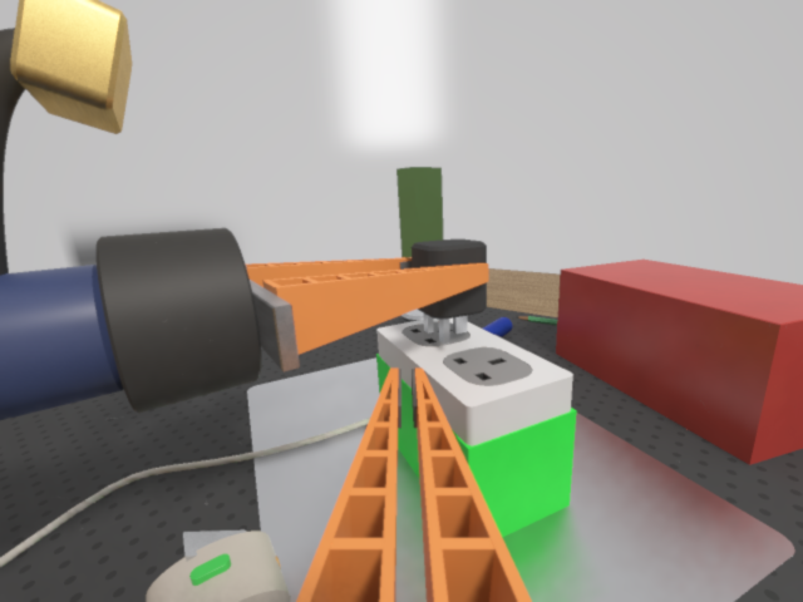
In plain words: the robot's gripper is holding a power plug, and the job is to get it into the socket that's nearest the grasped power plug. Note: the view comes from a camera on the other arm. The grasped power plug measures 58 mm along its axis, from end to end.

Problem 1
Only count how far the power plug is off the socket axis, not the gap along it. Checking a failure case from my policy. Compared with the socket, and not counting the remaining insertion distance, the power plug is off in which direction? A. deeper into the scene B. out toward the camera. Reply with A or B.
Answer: B
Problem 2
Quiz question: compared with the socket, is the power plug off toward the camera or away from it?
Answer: Toward it
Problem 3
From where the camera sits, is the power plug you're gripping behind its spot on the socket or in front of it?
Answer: In front
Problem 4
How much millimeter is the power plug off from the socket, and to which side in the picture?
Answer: 9 mm to the right
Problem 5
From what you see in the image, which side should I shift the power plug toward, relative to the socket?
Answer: The left
